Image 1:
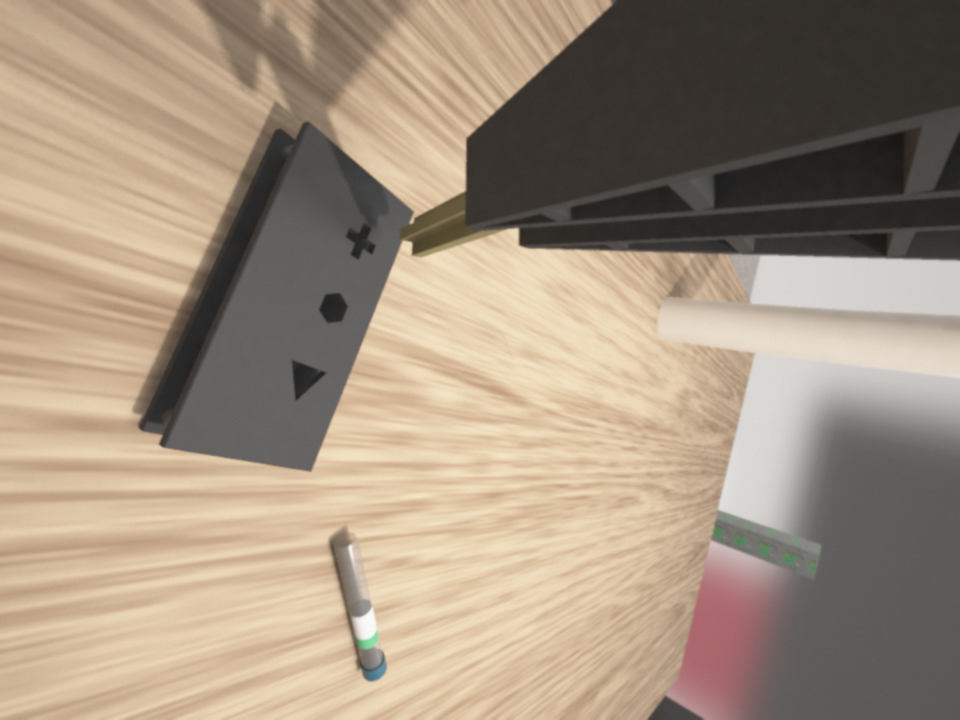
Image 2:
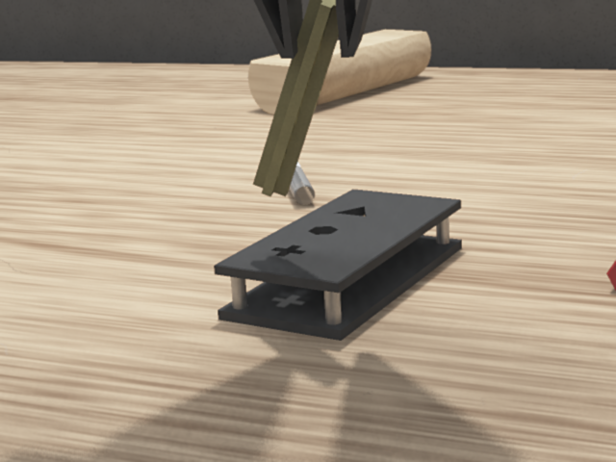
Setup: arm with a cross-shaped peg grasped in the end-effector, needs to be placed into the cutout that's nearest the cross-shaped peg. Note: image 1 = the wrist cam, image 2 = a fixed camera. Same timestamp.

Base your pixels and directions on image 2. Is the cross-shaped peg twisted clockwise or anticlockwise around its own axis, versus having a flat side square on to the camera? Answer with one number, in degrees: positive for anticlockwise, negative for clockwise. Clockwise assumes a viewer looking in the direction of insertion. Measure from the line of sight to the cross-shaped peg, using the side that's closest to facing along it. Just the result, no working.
-7

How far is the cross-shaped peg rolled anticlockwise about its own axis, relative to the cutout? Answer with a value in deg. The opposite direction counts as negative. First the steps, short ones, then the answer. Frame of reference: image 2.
Across its leading end, its midline runs from x=253, y=182 to x=286, y=195
Matched to the cutout, that would run from x=256, y=181 to x=284, y=196
So it's rolled about 18° anticlockwise
So: 18

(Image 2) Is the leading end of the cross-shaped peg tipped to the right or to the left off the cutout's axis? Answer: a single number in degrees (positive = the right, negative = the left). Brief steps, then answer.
Leading end at x=270, y=188
50 mm back along its center line: x=314, y=49
If it were straight, that would be at x=260, y=36
The difference has a component of 52.8 px to the right
At about 3.19 px/mm, that's 52.8 / 3.19 = 16.6 mm
Its back end leans asin(16.6 / 50) = 19° that way, so its leading end points to the left
So: -19

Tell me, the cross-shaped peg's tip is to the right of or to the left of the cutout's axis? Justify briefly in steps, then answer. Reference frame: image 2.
Leading end at x=270, y=188, cutout at x=288, y=250
Gap along the axis ≈ 22.2 mm
Pushed straight in, it lands at x=274, y=252
Its miss has a component of 14.1 px to the left
Scale that way ≈ 2.98 px/mm
Offset = 14.1 / 2.98 = 4.7 mm
So: Left

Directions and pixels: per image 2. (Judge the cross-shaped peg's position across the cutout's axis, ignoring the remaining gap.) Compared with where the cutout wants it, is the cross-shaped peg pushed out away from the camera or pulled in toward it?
Pulled in

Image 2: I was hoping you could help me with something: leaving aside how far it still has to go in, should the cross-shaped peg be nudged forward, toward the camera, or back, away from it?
back

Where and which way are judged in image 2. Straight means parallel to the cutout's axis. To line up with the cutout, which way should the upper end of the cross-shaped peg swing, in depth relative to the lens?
Away from the lens
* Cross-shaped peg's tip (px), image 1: x=417, y=238
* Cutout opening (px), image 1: x=361, y=241
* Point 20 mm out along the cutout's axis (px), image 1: x=401, y=242
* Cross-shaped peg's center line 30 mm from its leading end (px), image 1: x=463, y=218
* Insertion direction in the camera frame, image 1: [-0.77, -0.17, 0.62]
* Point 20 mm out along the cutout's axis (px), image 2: x=284, y=193
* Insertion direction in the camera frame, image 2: [0.05, 0.95, 0.30]
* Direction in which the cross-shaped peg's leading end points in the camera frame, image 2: [-0.29, 0.85, 0.45]
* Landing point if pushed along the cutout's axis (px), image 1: x=372, y=237

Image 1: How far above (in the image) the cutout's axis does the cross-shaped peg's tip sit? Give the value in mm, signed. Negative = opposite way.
1.5

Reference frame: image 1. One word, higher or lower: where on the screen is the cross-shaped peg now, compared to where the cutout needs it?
higher
